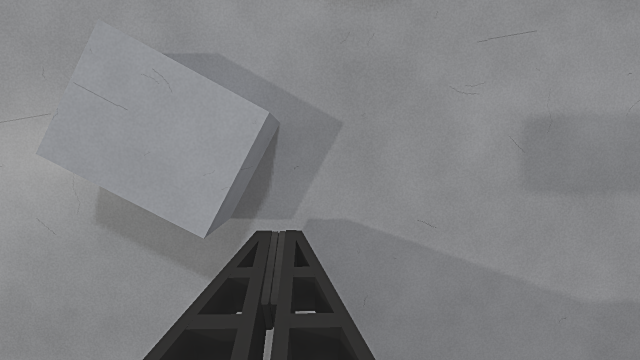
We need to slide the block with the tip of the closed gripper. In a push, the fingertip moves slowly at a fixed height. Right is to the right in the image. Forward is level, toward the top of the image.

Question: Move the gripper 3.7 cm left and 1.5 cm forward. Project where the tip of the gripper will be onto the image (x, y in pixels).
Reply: [166, 200]

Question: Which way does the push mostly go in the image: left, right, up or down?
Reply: left

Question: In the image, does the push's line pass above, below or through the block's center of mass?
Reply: Below it

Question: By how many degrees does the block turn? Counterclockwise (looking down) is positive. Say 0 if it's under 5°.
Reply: -36

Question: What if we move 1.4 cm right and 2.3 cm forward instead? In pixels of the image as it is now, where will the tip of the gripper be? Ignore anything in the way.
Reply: [322, 176]

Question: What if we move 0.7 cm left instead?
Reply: [259, 244]
